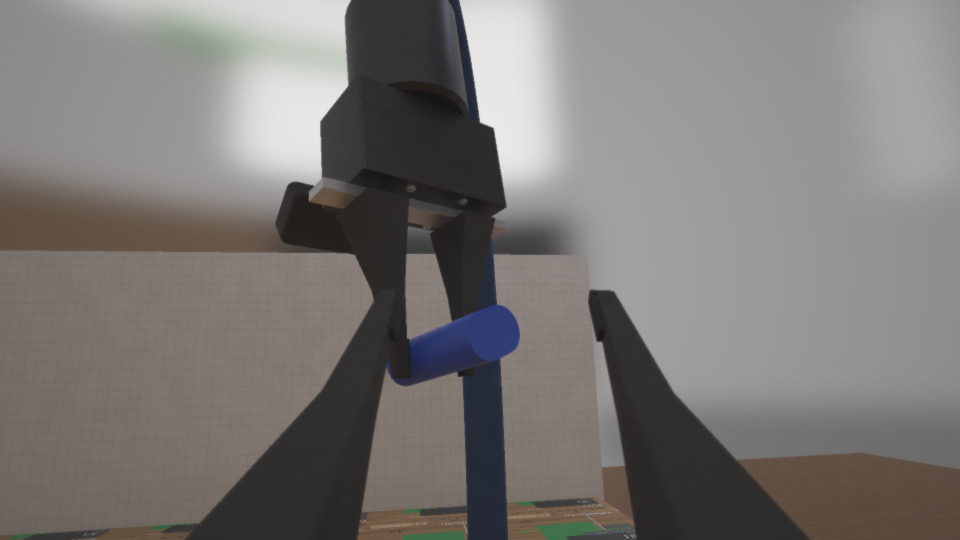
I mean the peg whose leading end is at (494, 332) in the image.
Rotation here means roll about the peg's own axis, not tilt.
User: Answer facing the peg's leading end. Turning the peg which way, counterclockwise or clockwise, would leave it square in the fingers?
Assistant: clockwise
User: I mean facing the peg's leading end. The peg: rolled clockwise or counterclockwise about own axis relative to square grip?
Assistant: counterclockwise
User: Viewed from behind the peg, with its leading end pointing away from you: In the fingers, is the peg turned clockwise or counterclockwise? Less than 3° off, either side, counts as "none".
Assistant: clockwise
